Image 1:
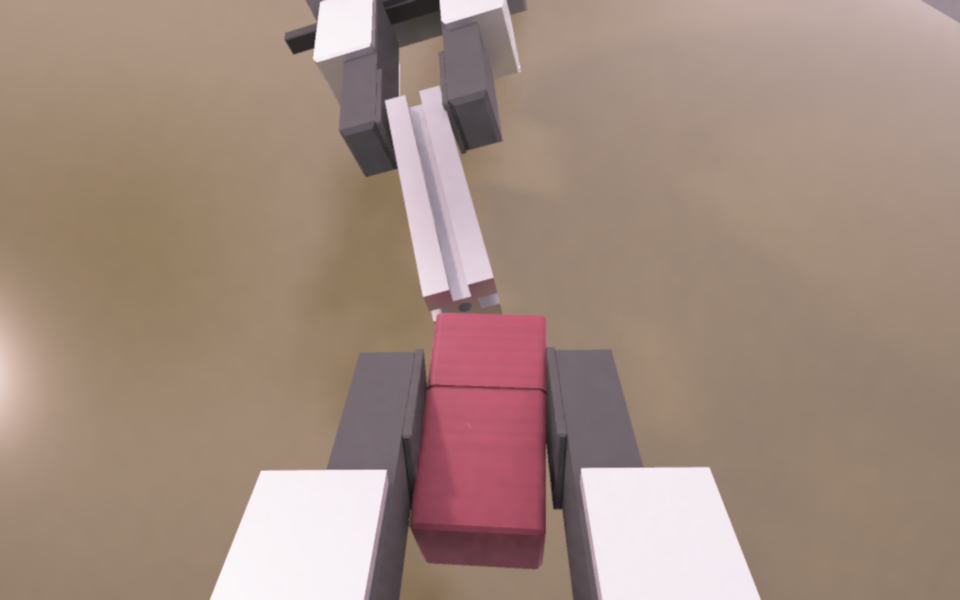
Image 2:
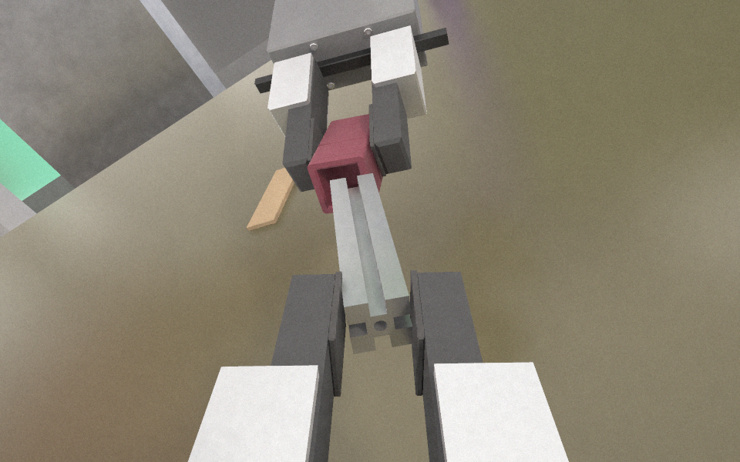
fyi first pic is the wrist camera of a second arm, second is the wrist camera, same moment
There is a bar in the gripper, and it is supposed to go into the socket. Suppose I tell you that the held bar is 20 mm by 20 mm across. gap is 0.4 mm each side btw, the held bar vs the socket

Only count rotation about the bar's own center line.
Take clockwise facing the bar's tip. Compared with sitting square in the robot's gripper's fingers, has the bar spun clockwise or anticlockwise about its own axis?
clockwise
